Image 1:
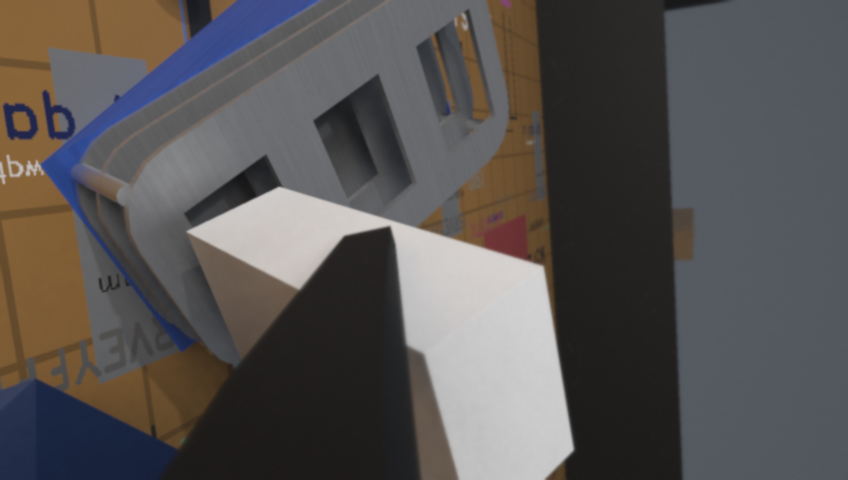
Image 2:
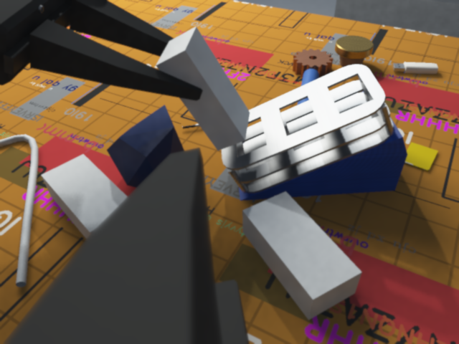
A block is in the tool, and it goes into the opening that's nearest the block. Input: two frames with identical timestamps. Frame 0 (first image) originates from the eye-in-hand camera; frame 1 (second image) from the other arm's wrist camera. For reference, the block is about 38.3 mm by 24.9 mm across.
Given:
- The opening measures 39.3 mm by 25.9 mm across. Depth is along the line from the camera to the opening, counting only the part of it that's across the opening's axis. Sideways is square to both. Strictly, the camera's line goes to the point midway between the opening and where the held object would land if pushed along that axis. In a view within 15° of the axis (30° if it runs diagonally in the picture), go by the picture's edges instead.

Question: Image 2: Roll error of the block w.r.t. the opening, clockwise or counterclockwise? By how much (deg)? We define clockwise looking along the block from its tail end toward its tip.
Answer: Clockwise, 10°
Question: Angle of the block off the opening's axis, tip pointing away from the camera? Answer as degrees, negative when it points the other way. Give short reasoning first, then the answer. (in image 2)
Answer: Tip at (234, 131)
50 mm back along its center line: (201, 82)
If it were straight, that would be at (204, 83)
The difference has a component of 3.4 px away from the camera
At about 0.61 px/mm, that's 3.4 / 0.61 = 5.6 mm
Its tail end leans asin(5.6 / 50) = 6° that way, so its tip points towards the camera
Answer: -6
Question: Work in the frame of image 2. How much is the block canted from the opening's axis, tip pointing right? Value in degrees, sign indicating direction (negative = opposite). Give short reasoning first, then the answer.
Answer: Tip at (234, 131)
50 mm back along its center line: (201, 82)
If it were straight, that would be at (204, 83)
The difference has a component of 1.8 px left
At about 1.35 px/mm, that's 1.8 / 1.35 = 1.3 mm
Its tail end leans asin(1.3 / 50) = 1° that way, so its tip points right
Answer: 1
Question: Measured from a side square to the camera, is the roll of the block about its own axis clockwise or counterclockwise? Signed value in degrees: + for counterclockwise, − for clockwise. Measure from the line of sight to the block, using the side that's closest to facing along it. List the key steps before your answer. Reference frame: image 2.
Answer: Across its tip, its midline runs from (221, 136) to (247, 125)
Square to the camera, that would run from (221, 139) to (247, 122)
So it's rolled about 26° clockwise
Answer: -26
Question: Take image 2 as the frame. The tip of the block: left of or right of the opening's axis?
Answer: Left
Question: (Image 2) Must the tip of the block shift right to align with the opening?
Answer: Yes
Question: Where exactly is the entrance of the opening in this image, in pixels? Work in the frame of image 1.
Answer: (260, 242)
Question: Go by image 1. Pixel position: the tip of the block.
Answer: (261, 277)
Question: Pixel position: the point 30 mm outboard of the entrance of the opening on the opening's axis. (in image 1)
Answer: (330, 275)
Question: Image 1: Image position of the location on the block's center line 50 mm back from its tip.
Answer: (382, 341)
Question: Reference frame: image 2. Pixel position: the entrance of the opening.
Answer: (249, 136)
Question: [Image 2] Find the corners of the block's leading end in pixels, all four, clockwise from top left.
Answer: (224, 122), (250, 112), (245, 140), (217, 150)
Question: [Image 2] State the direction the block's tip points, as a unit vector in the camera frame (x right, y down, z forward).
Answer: [0.51, 0.68, 0.52]
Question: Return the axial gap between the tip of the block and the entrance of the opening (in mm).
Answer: 11.3 mm
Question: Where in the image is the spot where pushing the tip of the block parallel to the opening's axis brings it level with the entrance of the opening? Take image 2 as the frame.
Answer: (240, 140)
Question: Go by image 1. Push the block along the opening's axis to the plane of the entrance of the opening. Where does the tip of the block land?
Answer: (237, 264)
